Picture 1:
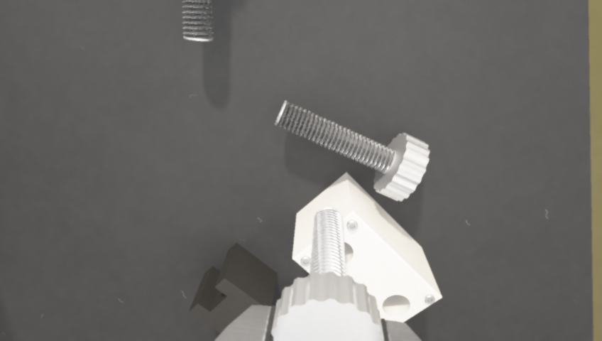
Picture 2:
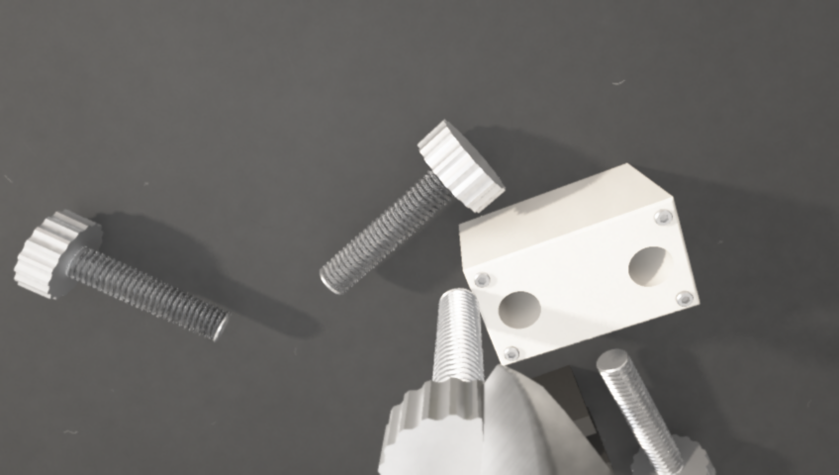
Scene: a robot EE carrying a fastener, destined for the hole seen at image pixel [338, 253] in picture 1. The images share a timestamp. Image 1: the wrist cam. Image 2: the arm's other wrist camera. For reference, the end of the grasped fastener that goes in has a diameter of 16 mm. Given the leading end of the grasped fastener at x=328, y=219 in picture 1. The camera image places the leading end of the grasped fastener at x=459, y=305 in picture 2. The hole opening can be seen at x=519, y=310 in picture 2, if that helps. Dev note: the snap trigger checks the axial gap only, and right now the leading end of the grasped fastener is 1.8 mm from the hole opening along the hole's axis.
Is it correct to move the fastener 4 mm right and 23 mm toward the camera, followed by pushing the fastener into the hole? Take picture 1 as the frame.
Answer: Not yet. That move goes the wrong way. Shift the fastener 4 mm right and 23 mm away from the camera. Then guide it straight in.
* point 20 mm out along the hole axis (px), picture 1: x=340, y=276
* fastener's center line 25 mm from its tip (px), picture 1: x=328, y=245
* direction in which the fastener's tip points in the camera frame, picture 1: [0.07, -0.38, 0.92]
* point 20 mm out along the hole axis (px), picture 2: x=527, y=337
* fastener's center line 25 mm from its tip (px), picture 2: x=458, y=341
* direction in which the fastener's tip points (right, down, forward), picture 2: [0.07, -0.38, 0.92]
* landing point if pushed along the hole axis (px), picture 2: x=458, y=303
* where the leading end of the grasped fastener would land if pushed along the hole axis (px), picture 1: x=328, y=217
